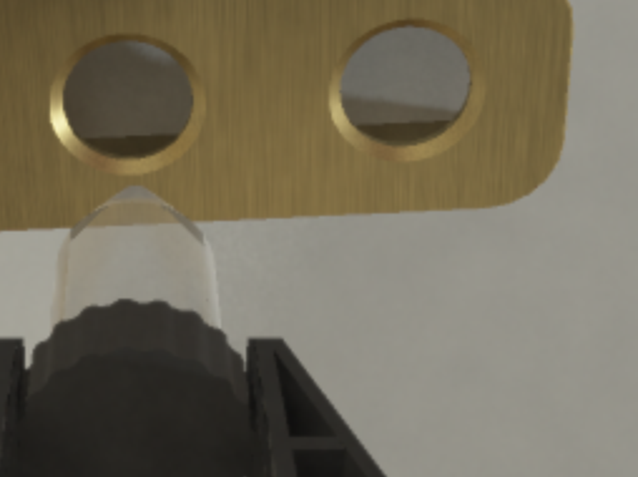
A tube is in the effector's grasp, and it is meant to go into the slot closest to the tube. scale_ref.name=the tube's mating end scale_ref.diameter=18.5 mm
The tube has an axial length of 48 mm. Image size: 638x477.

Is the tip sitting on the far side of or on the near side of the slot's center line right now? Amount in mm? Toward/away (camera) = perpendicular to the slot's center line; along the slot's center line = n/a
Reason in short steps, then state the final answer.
Tip at (135, 201), slot at (127, 105)
Gap along the axis ≈ 28.7 mm
Pushed straight in, it lands at (135, 106)
Its miss has a component of 0.3 px to the far side
Scale that way ≈ 6.17 px/mm
Offset = 0.3 / 6.17 = 0.0 mm
Final answer: 0.0 mm
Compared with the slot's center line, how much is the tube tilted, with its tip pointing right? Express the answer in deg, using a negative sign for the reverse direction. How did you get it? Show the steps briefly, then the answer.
Tip at (135, 201)
30 mm back along its center line: (135, 337)
If it were straight, that would be at (135, 337)
The difference has a component of 0.0 px right
At about 9.32 px/mm, that's 0.0 / 9.32 = 0.0 mm
Its back end leans asin(0.0 / 30) = 0° that way
Final answer: 0
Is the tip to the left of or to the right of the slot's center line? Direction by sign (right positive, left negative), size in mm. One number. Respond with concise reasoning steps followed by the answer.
Tip at (135, 201), slot at (127, 105)
Gap along the axis ≈ 28.7 mm
Pushed straight in, it lands at (135, 106)
Its miss has a component of 8.0 px right
Scale that way ≈ 6.81 px/mm
Offset = 8.0 / 6.81 = 1.2 mm
Final answer: 1.2
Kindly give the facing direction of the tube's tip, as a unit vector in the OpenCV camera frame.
[0.00, -0.41, 0.91]
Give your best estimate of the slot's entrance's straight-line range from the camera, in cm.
19.9 cm
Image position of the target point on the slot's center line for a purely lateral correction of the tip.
(126, 200)
